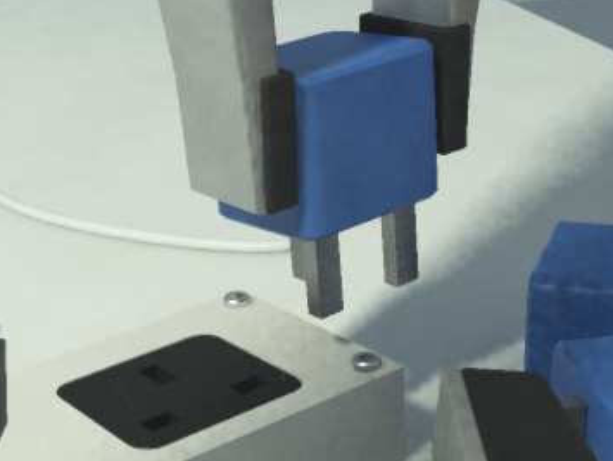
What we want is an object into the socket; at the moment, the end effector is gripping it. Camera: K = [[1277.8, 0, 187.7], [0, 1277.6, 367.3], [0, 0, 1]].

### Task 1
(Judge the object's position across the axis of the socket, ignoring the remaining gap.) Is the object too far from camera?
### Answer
Yes
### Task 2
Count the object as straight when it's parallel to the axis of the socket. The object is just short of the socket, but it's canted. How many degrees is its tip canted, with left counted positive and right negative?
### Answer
-2°
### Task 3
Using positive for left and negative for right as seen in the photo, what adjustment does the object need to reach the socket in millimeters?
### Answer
+34 mm
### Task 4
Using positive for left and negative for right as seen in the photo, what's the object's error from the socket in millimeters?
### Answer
-34 mm
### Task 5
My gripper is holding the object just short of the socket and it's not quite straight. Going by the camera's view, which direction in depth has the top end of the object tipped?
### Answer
Away from the camera
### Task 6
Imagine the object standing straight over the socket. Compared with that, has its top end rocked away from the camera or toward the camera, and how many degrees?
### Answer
Away from the camera, 2 degrees.
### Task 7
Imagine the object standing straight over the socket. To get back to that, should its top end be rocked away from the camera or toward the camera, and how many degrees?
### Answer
Toward the camera, 2 degrees.
